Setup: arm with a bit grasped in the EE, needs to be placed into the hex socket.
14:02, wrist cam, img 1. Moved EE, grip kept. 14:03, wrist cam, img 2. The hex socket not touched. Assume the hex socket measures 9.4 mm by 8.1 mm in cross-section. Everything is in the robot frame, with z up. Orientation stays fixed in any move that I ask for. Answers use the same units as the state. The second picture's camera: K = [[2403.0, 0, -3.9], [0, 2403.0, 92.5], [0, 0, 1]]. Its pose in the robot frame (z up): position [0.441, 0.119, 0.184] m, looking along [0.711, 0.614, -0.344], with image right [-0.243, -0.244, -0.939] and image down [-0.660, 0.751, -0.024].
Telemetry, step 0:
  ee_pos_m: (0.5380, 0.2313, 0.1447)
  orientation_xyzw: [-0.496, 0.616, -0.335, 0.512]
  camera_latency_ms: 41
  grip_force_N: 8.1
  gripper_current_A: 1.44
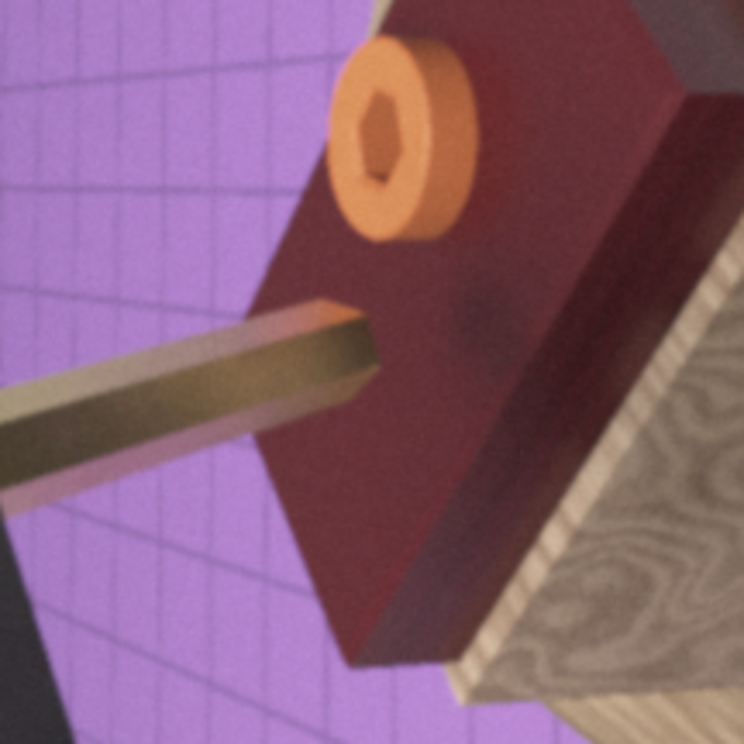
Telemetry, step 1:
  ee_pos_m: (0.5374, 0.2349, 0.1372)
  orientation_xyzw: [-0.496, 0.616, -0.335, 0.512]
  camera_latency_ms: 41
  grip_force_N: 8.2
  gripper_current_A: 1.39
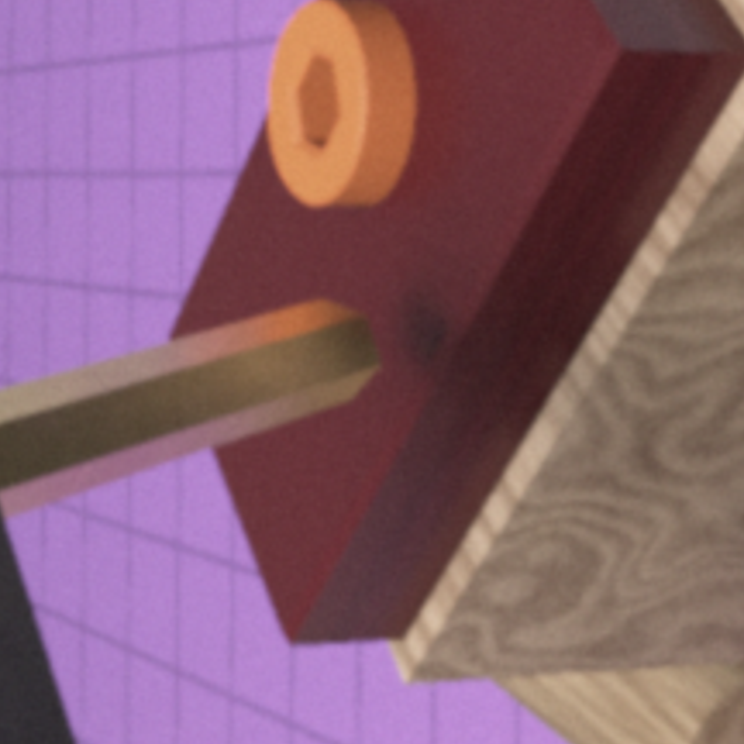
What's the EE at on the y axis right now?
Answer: 0.2349 m

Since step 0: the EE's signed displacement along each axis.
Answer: (-0.0006, 0.0036, -0.0075)

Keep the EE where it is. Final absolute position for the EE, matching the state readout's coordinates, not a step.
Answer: (0.5374, 0.2349, 0.1372)
